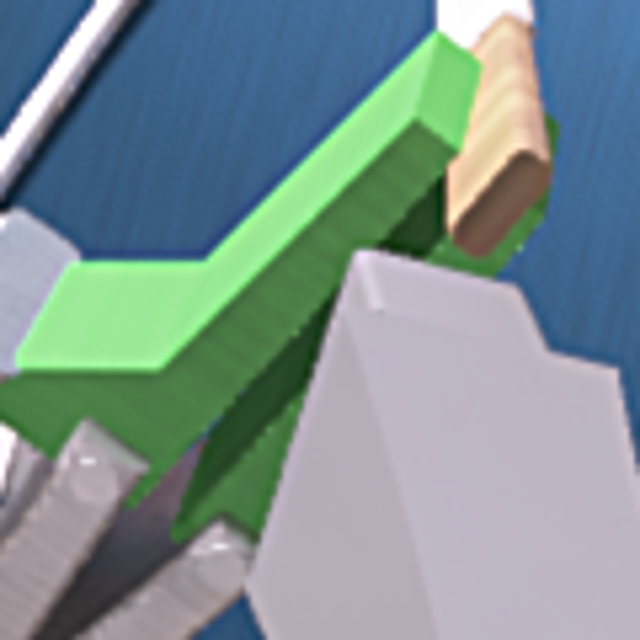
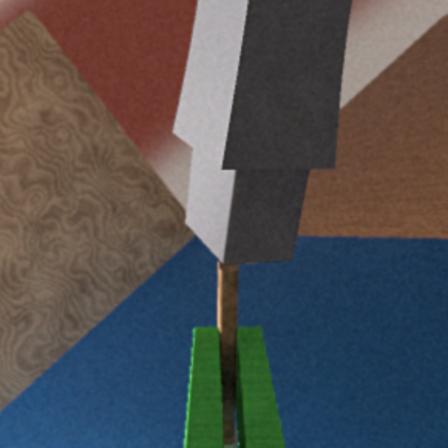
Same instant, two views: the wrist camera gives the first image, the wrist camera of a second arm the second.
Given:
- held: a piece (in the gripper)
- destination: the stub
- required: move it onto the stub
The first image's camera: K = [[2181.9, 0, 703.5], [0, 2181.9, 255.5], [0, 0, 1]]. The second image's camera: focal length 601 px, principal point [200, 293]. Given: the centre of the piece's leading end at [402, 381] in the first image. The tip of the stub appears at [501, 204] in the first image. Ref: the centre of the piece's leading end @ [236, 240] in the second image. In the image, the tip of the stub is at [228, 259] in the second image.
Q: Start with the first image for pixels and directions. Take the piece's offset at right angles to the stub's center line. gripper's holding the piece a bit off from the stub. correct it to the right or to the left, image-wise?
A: to the right
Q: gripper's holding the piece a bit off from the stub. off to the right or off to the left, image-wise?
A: to the left
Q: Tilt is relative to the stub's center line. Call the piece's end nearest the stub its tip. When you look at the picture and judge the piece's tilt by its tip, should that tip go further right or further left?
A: The tip should go further right.
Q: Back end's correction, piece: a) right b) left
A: b
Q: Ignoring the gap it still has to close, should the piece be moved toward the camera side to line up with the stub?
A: Yes
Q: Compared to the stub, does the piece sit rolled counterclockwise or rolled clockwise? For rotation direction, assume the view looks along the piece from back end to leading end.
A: Counterclockwise
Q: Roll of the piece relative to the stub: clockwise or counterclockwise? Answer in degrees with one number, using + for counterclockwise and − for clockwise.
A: 21
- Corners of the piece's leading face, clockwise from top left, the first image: [356, 244], [525, 288], [446, 511], [280, 474]
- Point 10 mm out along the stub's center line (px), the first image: [504, 246]
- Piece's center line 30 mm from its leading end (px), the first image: [462, 579]
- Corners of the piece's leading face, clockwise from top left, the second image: [183, 222], [246, 220], [294, 261], [223, 266]
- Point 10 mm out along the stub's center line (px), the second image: [228, 213]
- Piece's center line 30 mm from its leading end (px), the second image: [262, 59]
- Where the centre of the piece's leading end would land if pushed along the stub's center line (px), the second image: [235, 291]
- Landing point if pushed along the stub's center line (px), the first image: [404, 330]
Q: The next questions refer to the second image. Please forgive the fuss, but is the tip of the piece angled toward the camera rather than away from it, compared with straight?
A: Yes
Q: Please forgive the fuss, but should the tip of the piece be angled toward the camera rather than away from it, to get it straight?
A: No
